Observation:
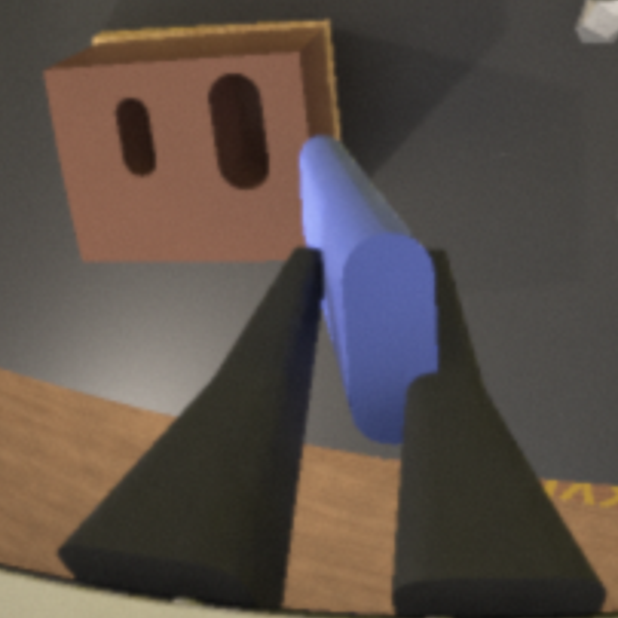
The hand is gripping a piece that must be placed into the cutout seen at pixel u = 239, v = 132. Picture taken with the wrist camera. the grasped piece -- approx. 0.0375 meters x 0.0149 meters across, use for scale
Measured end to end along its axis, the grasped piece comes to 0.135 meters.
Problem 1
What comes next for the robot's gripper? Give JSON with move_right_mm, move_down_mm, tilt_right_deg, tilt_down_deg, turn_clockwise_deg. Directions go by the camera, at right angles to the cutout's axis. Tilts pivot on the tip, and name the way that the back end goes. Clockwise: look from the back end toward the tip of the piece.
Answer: {"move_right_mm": -30.7, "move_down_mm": -16.1, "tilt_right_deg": -14, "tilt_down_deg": 11, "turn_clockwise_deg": -3}
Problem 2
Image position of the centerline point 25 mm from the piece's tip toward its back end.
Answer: [331, 209]
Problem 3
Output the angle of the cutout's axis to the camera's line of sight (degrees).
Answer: 23.8
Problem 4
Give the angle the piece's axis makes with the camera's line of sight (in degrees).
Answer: 11.4
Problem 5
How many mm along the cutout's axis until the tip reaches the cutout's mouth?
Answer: Can't tell exactly at this size: probably 0 to 25 mm. A closer look would help.
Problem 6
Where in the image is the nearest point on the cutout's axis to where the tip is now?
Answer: [228, 144]
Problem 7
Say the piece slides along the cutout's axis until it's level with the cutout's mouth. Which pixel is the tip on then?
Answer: [331, 179]
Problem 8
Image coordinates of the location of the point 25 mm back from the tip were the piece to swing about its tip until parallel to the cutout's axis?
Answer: [311, 225]
